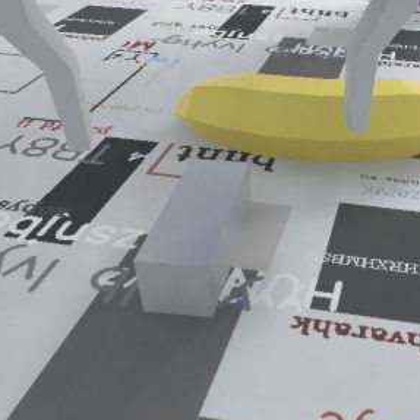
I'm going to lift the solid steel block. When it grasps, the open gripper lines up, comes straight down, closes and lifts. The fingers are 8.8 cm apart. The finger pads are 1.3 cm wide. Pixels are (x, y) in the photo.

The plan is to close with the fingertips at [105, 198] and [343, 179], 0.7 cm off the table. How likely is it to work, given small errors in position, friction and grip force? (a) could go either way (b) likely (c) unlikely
a
